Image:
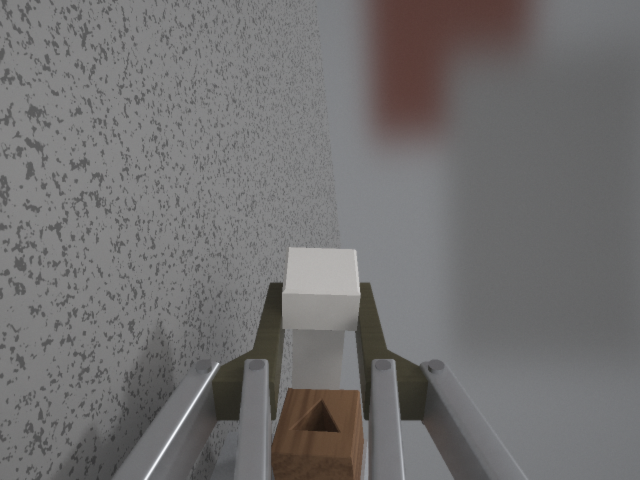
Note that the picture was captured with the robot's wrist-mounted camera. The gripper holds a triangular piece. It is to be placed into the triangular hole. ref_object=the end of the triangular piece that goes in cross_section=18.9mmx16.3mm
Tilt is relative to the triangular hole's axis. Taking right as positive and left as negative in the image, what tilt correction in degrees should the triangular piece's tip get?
7°
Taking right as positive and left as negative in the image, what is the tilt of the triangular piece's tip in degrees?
-7°
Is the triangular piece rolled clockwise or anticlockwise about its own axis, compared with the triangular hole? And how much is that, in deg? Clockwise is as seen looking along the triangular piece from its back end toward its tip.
Anticlockwise, 9 deg
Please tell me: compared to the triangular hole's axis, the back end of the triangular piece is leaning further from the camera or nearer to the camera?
Nearer
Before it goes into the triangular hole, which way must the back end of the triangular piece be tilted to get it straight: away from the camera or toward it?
The back end must be tilted 8° away from the camera.
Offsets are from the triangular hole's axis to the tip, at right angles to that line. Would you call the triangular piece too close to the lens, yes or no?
No
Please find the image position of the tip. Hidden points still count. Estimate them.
(315, 379)
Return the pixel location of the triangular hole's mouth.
(317, 419)
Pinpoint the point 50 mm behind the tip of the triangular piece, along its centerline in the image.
(320, 284)
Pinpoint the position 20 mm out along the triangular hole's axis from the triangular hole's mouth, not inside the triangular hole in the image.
(311, 381)
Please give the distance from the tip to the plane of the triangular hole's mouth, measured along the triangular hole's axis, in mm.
14.0 mm
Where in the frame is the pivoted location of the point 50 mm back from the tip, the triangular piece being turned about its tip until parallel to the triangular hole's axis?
(301, 274)
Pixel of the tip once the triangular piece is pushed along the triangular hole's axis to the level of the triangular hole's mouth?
(319, 404)
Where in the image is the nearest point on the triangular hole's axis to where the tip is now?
(313, 393)
